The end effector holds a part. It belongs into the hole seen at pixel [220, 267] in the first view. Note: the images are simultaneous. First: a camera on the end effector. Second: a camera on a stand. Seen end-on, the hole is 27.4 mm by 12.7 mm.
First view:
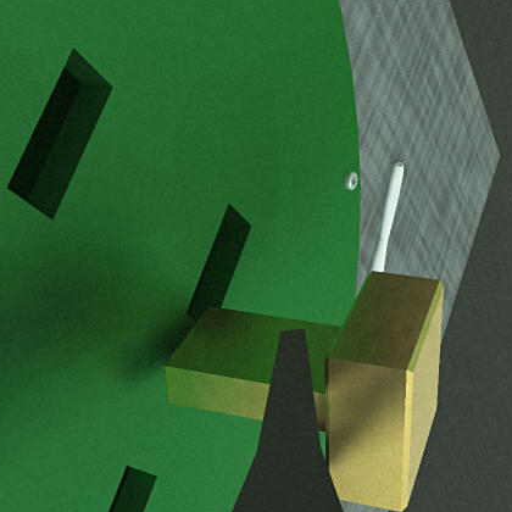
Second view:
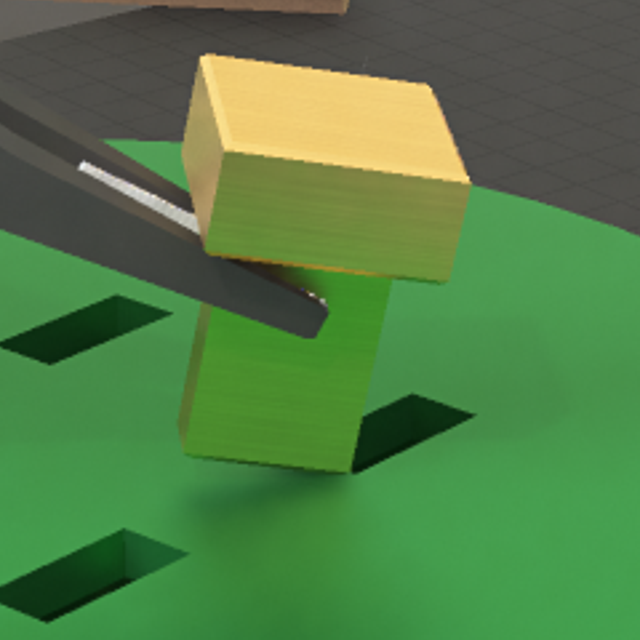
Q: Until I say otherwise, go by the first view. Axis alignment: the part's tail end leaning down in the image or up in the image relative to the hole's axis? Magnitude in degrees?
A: Up, 4°
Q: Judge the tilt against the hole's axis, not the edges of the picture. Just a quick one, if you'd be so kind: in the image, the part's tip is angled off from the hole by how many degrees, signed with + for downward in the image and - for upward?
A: +4°
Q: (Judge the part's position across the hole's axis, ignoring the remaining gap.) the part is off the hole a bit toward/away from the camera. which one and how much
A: toward, 9 mm
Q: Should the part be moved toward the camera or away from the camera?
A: away from the camera
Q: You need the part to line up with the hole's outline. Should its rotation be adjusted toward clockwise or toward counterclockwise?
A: It should be adjusted toward counterclockwise.
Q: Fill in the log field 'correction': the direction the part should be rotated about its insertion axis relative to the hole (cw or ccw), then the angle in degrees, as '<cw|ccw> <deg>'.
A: ccw 41
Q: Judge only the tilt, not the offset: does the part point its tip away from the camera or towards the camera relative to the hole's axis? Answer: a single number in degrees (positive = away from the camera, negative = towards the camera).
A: -11
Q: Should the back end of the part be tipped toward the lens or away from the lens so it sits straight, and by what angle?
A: Toward the lens, 11°
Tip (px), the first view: (185, 351)
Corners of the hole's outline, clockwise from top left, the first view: (228, 202), (251, 225), (211, 332), (185, 313)
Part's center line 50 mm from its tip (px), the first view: (411, 390)
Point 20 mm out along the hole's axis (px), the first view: (295, 283)
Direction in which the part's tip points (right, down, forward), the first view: [-0.96, -0.12, 0.26]
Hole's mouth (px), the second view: (384, 432)
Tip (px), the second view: (261, 455)
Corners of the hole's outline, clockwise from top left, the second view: (289, 450), (411, 393), (477, 415), (355, 474)
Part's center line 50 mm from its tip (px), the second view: (329, 132)
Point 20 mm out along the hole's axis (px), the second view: (384, 305)
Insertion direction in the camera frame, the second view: [0.01, 0.92, 0.40]
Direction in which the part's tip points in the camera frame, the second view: [-0.19, 0.89, 0.42]
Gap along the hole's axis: 2 mm
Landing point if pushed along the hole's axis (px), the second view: (261, 471)
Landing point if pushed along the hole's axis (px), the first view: (176, 349)
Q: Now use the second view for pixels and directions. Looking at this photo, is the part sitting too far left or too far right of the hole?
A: It's sitting too far left.
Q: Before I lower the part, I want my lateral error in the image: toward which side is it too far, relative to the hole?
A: The left.
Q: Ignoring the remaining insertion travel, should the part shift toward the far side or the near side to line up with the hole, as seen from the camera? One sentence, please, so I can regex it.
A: It should shift toward the far side.
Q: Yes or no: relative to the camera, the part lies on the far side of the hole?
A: No
